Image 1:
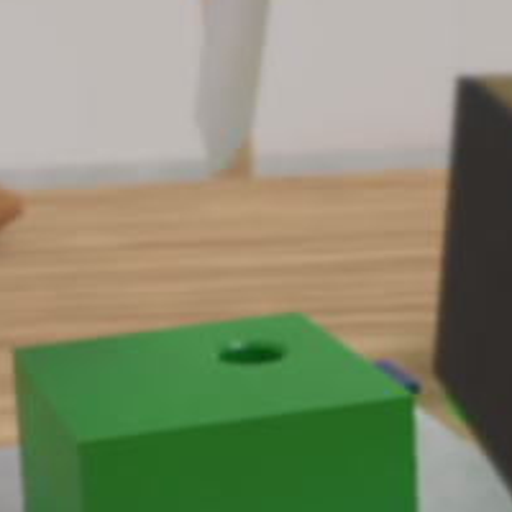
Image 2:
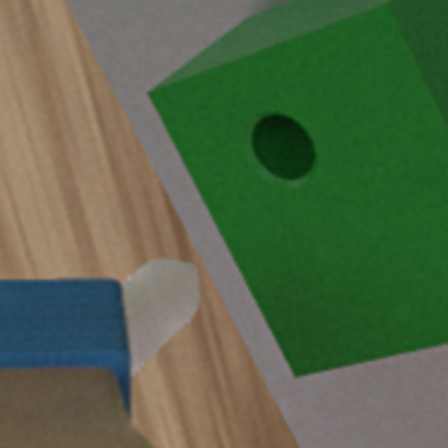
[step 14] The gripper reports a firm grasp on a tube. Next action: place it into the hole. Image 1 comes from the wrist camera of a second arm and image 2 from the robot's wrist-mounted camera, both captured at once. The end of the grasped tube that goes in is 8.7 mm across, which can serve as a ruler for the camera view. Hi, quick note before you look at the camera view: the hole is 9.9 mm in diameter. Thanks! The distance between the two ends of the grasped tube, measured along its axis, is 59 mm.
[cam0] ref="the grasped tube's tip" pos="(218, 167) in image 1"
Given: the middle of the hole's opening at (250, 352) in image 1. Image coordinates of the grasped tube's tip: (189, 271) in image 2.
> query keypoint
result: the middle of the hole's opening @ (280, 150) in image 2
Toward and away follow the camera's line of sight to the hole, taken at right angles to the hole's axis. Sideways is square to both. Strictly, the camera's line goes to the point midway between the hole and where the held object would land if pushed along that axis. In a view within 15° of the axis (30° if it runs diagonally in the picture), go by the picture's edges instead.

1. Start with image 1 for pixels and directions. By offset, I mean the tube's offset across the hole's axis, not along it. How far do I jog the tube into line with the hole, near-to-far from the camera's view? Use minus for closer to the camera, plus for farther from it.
+2.4 mm
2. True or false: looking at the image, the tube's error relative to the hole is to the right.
False
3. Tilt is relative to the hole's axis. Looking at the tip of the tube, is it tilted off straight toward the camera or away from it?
Away
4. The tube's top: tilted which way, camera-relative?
Toward the camera.
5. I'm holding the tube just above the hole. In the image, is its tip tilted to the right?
No
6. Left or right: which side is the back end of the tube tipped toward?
Right
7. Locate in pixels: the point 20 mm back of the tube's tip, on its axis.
(233, 38)
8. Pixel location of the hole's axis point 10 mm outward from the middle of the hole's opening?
(247, 287)
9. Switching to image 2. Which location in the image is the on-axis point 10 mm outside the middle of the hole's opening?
(243, 182)
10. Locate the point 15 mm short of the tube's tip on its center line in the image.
(144, 313)
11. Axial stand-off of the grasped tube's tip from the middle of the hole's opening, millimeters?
28.8 mm
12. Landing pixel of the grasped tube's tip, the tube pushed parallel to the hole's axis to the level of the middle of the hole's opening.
(299, 172)
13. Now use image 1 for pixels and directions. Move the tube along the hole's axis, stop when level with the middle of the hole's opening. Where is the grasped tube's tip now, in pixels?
(228, 357)
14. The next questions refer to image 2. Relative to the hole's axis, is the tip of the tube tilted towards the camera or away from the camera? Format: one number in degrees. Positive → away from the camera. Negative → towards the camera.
15
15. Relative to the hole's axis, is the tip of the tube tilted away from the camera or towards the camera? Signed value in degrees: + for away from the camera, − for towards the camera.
15
